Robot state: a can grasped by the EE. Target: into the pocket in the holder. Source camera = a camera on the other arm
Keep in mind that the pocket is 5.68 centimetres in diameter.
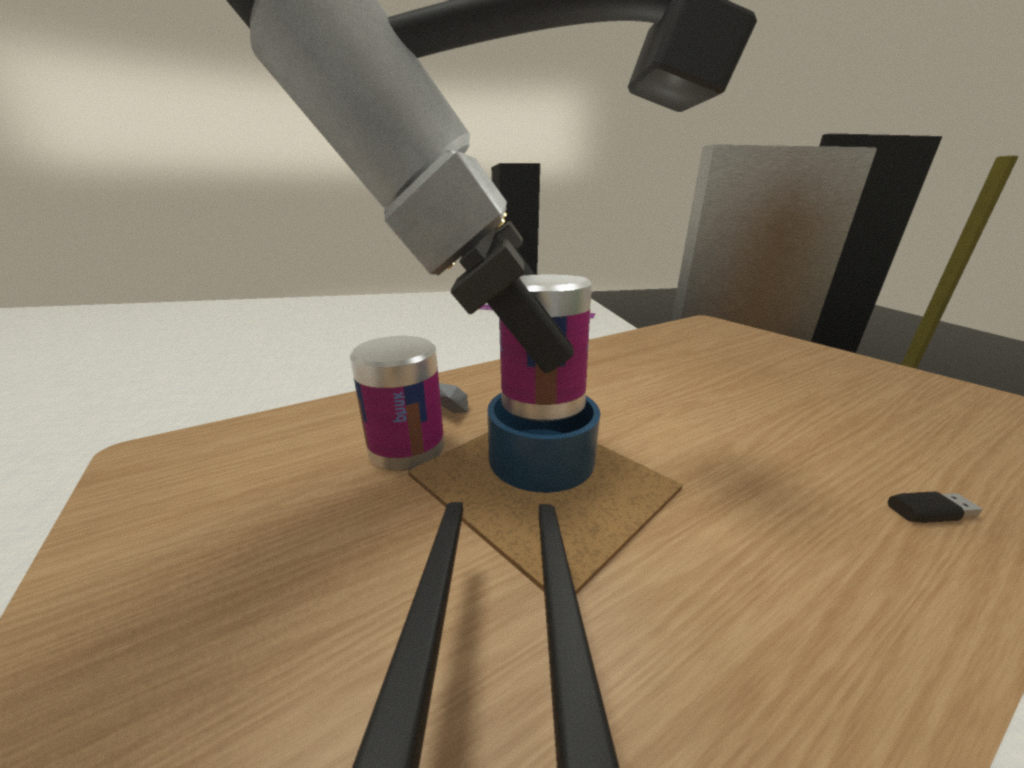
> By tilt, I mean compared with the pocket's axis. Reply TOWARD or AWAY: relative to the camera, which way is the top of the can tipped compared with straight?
AWAY

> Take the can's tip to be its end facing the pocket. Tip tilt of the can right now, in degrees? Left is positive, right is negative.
-1.5°

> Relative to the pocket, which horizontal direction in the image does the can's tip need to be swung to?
Left

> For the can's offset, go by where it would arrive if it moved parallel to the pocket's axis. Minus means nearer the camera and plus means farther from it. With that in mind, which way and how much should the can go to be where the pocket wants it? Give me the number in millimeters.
-3 mm

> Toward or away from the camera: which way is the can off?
Away from the camera

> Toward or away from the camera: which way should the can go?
Toward the camera
